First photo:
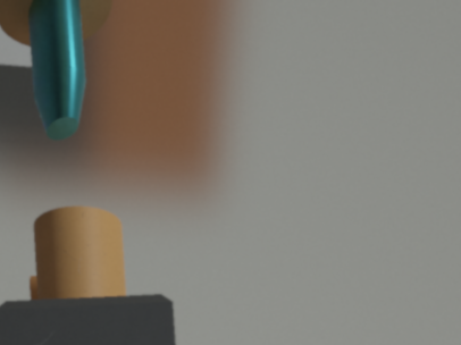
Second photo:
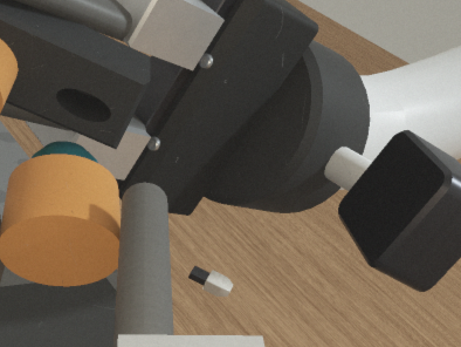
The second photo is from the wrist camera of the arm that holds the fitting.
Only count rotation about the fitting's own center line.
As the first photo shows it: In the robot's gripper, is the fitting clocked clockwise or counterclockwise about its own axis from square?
counterclockwise

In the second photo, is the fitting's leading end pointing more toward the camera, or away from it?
away
